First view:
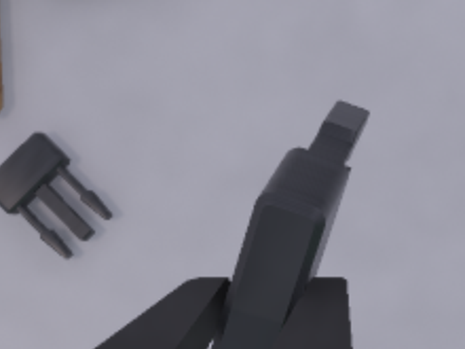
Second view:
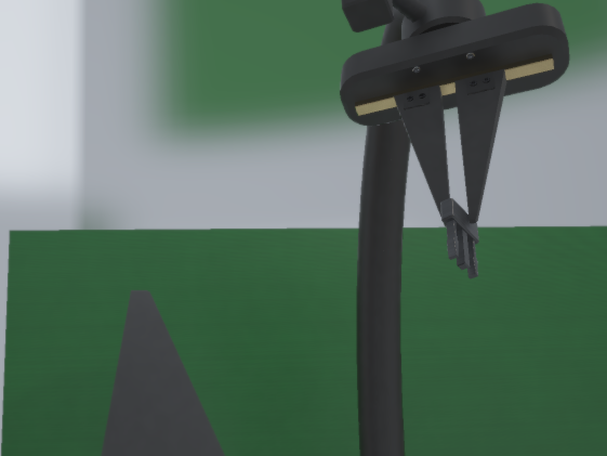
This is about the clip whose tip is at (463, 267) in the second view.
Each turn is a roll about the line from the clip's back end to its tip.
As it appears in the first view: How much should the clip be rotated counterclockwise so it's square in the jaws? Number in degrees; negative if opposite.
21
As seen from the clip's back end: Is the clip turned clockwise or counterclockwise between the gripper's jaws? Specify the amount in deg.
21° clockwise
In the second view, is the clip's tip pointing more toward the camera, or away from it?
toward
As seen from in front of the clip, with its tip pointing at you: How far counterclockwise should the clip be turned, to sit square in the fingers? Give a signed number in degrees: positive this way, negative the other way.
-21
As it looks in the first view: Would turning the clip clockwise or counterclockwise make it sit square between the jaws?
counterclockwise
